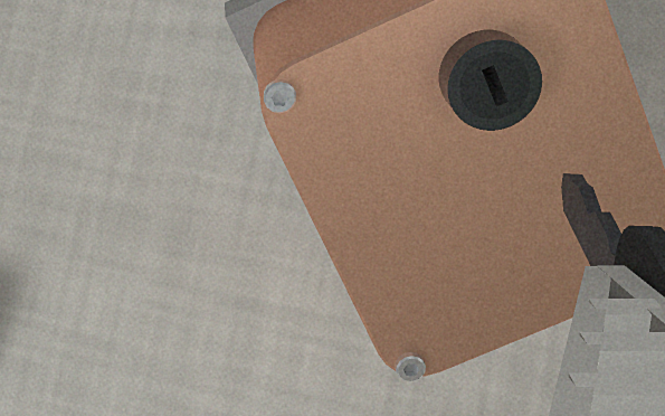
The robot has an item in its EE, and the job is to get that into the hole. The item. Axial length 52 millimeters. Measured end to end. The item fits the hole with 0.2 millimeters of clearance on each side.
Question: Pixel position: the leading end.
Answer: [568, 180]
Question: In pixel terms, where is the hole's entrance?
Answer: [494, 85]
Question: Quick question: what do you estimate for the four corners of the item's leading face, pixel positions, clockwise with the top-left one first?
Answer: [563, 173], [576, 173], [574, 187], [561, 186]
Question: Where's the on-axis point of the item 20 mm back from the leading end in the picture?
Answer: [603, 244]
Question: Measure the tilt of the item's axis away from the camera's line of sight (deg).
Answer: 30.2 degrees
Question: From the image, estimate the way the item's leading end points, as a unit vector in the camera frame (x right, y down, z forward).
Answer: [0.06, -0.38, 0.92]
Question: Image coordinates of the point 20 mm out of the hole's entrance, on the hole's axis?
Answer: [525, 119]
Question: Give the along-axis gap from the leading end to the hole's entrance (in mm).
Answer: 39.8 mm
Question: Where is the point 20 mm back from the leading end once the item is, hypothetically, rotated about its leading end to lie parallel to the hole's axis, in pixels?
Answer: [618, 236]
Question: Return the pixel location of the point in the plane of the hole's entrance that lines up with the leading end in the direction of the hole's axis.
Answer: [499, 101]
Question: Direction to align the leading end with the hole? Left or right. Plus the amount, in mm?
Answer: left, 1.2 mm
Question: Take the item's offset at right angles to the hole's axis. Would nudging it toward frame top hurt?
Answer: No
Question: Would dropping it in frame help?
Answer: No
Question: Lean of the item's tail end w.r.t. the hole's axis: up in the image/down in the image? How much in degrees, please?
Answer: down, 3.8 degrees
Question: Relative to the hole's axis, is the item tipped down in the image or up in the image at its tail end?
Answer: down
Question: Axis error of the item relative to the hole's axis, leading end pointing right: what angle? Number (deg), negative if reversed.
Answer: 5.5
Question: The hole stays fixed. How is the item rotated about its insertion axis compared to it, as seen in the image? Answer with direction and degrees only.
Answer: clockwise 25.0 degrees
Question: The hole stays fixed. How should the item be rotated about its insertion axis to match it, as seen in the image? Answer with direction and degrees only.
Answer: counterclockwise 25.0 degrees
